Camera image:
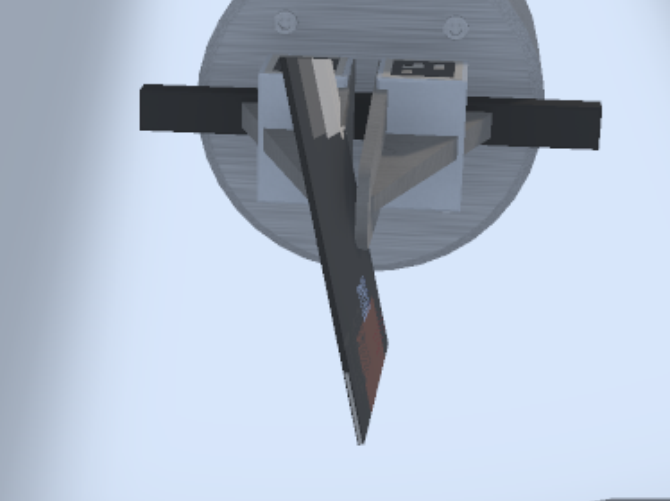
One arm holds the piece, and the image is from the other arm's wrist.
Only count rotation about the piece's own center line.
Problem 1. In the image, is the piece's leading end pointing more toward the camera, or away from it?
toward

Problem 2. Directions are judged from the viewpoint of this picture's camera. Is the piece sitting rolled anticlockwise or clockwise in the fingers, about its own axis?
anticlockwise

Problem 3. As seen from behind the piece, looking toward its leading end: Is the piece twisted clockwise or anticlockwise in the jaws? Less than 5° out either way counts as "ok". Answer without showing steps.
clockwise

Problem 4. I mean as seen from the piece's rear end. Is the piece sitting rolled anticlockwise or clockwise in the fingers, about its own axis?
clockwise

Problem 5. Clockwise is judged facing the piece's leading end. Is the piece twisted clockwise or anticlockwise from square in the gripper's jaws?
anticlockwise
